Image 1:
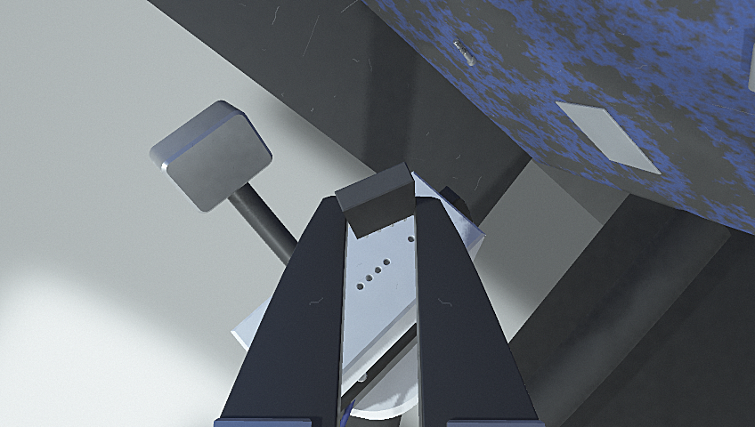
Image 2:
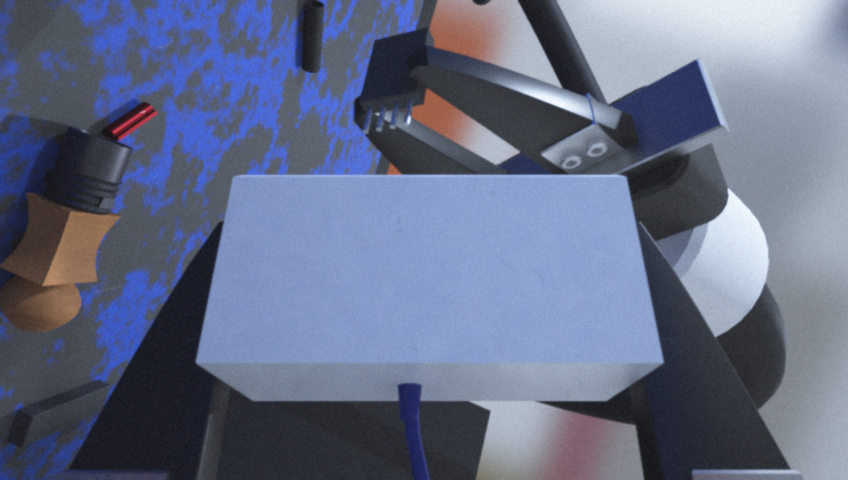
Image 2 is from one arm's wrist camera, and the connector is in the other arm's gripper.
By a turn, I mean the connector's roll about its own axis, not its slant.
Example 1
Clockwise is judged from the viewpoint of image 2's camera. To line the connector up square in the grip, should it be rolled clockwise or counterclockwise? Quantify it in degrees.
24° counterclockwise

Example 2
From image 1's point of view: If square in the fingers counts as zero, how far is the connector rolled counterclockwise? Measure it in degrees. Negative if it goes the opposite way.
+24
